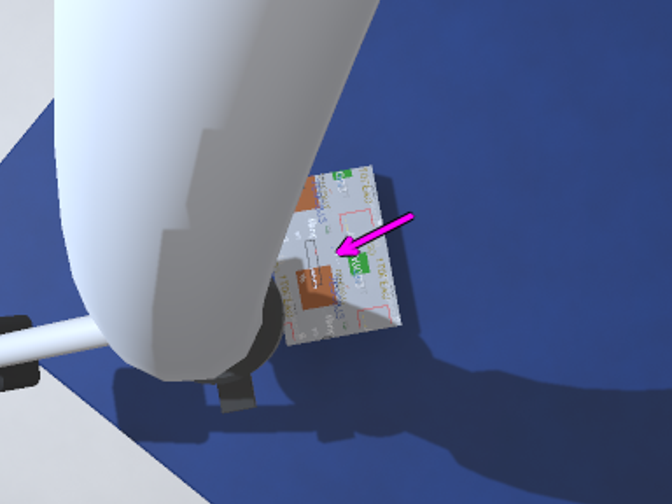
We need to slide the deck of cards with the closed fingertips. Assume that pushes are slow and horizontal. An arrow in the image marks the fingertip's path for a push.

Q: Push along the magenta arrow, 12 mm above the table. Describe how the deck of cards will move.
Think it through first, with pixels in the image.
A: The push goes from (410, 216) to (340, 252).
In the image, it goes mostly left.
The center of mass is at (329, 256).
The push's line passes through the center of mass.
Pushing left, through the center of mass, slides it with almost no turn.
Answer: It slides along with almost no turn.
